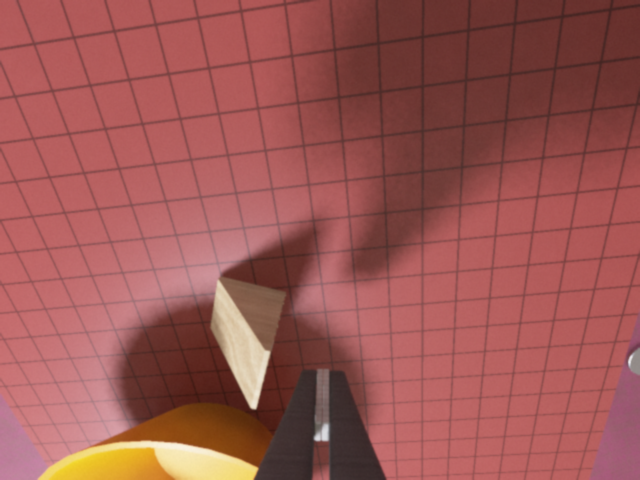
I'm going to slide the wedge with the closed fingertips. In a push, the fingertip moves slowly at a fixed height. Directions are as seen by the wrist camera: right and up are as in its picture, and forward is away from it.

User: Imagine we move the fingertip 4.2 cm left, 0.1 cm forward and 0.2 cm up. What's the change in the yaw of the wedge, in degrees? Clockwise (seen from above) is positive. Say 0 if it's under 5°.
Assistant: 45
